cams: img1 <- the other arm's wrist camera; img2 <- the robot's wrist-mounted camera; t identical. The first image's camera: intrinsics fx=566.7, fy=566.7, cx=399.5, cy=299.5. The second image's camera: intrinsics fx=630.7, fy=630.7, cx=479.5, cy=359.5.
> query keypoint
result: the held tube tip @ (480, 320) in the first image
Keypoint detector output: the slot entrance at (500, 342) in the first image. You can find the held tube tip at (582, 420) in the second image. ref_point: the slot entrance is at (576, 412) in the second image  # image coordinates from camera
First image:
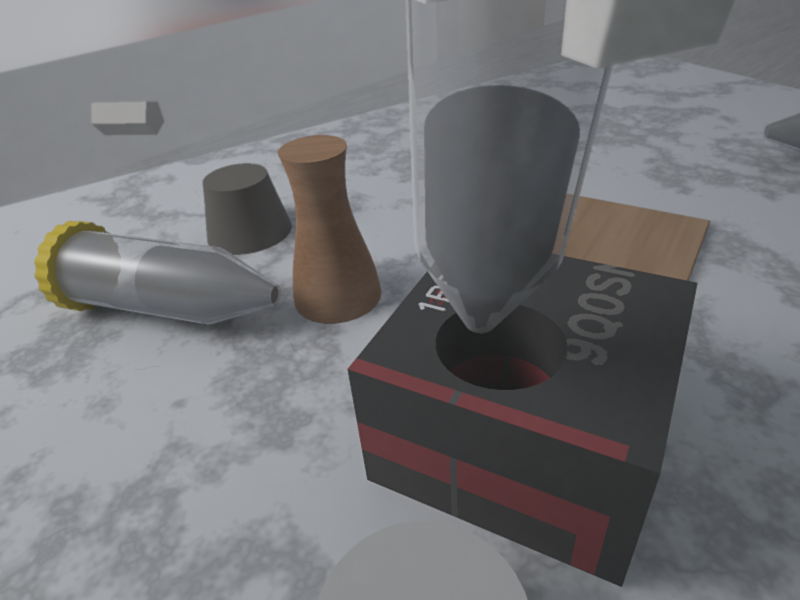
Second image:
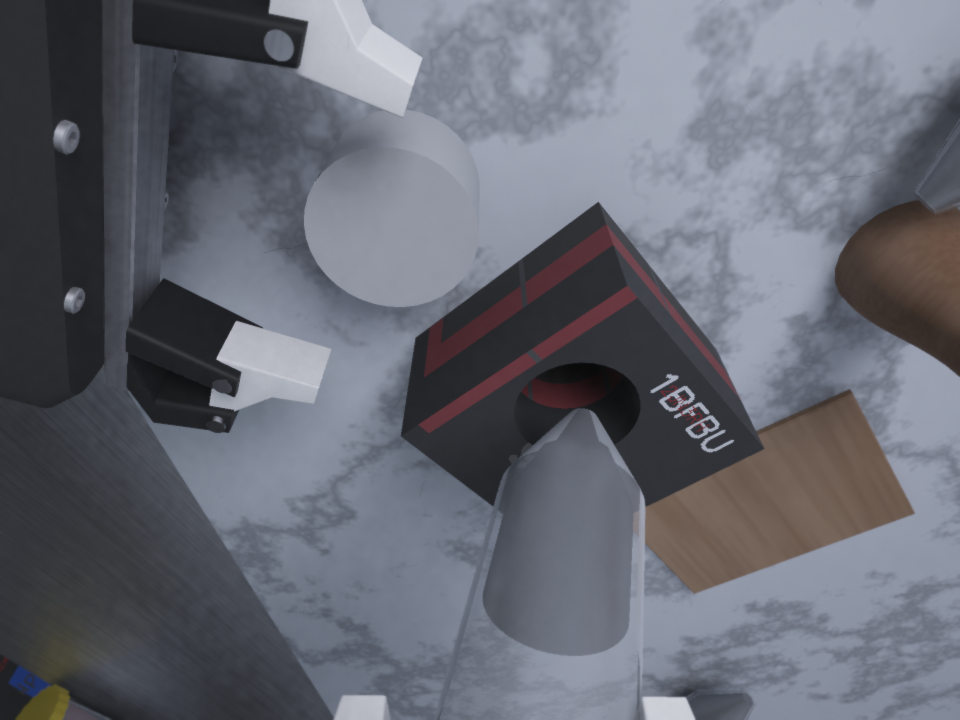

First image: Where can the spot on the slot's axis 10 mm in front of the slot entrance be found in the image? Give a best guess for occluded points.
(501, 309)
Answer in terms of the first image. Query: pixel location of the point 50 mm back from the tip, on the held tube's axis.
(500, 127)
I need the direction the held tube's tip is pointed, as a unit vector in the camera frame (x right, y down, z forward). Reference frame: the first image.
[0.04, 0.64, 0.77]
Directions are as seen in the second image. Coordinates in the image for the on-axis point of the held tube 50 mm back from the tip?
(554, 610)
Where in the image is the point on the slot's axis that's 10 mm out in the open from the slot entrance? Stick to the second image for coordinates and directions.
(581, 441)
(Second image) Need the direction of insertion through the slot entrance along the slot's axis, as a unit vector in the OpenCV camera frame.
[0.01, -0.61, 0.79]
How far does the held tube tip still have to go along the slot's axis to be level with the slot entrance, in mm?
9 mm
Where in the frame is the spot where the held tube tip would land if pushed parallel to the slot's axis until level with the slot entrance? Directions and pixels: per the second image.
(578, 394)
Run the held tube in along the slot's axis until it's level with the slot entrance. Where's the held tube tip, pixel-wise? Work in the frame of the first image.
(479, 350)
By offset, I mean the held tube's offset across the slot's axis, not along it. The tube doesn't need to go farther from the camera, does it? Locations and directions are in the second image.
Yes, it does.
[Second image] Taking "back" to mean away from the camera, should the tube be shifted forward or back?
back
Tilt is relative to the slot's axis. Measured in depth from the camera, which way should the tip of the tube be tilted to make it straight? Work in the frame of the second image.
Toward the camera
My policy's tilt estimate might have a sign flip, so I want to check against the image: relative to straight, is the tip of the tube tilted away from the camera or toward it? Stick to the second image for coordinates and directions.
The tip is tilted away from the camera.
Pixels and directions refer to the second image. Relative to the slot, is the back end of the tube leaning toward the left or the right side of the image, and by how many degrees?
Toward the left side, 12 degrees
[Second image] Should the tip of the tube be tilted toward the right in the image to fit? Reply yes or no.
no
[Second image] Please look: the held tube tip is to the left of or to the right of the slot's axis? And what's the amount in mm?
Right, 1 mm
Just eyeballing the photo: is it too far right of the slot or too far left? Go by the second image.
It's too far right.
